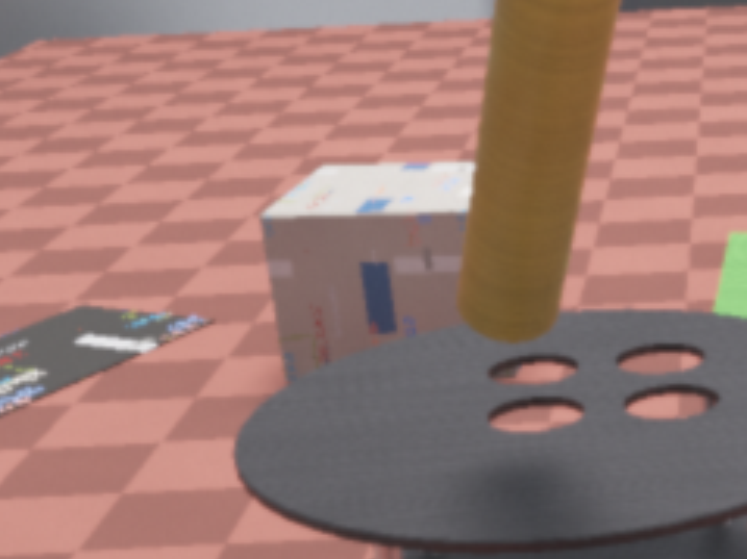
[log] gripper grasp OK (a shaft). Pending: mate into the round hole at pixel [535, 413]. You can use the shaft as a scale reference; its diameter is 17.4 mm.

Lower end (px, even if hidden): (507, 308)
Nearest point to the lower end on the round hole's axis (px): (521, 276)
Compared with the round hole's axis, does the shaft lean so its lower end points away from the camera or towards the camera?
Away
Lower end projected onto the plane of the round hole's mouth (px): (522, 451)
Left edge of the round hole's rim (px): (486, 418)
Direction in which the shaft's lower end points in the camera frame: [-0.23, 0.59, 0.78]
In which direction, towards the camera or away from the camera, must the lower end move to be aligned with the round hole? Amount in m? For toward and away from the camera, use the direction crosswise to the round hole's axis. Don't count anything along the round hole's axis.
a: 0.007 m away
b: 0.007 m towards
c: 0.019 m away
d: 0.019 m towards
c
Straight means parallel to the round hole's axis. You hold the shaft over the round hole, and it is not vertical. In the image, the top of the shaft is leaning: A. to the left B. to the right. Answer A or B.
B
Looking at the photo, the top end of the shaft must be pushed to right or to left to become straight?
left
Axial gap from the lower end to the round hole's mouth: 0.026 m
